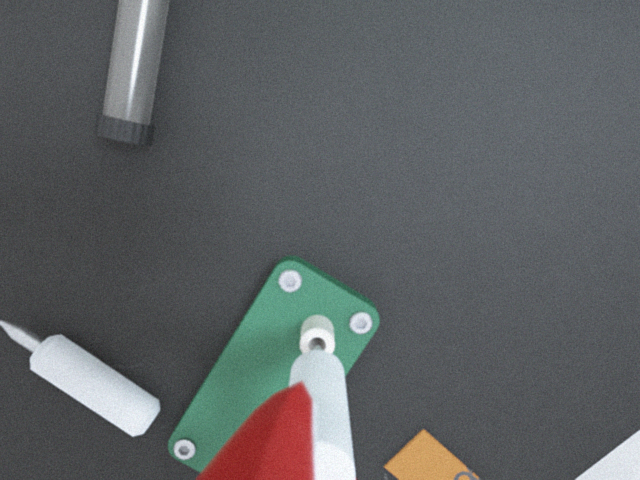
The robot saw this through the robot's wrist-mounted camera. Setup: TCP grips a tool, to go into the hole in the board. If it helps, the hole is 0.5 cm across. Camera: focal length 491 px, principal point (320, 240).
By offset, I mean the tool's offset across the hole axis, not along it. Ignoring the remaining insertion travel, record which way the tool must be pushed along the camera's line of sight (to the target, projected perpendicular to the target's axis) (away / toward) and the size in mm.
Away, 1.3 mm

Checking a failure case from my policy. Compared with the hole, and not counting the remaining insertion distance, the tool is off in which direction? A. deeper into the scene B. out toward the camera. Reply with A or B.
B

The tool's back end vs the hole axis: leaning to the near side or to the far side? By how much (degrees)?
0 degrees

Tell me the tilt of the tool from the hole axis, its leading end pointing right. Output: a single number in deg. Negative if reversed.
0

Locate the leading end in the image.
(317, 346)

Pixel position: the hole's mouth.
(317, 345)

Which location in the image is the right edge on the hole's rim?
(326, 345)

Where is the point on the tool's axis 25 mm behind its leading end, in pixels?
(317, 393)

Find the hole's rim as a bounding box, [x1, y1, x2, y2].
[308, 336, 326, 354]

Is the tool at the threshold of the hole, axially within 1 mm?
No

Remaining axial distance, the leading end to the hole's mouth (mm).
3.7 mm

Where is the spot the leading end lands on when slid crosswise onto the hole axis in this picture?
(317, 351)

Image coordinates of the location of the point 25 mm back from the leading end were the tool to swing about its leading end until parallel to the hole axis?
(317, 392)

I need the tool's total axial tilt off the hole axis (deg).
0
